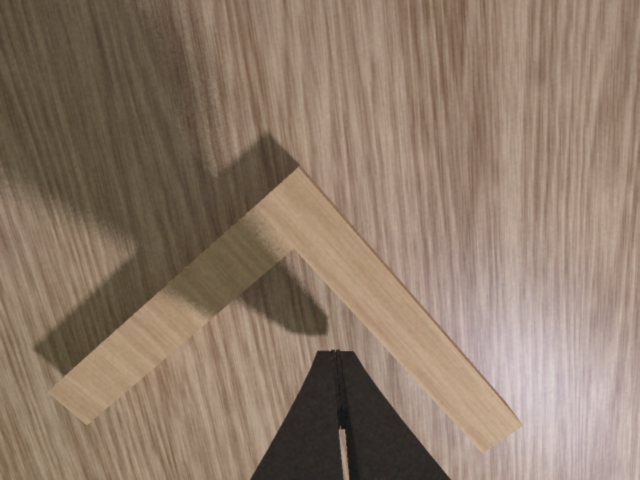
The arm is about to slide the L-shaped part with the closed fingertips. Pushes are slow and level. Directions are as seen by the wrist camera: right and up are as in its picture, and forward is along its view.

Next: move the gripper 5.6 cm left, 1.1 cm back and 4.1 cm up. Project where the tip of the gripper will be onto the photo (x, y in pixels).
(183, 256)

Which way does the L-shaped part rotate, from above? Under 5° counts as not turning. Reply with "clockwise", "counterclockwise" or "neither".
neither

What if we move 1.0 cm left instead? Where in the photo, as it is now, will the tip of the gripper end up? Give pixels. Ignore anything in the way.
(308, 358)

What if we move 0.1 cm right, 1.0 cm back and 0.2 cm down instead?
(340, 372)

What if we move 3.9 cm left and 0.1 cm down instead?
(236, 361)

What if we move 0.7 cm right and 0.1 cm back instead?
(352, 359)

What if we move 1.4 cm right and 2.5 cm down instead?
(371, 421)
